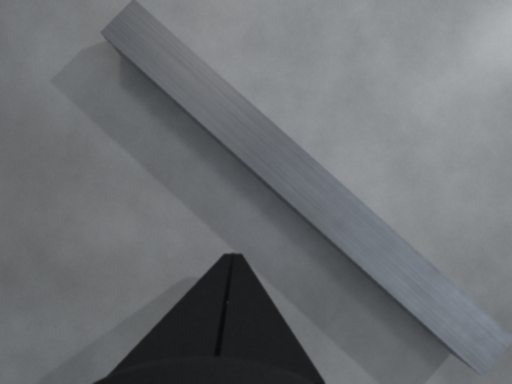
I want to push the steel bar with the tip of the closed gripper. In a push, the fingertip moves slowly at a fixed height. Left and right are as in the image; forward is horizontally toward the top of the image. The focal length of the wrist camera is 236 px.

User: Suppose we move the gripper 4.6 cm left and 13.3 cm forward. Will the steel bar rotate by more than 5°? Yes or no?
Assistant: Yes
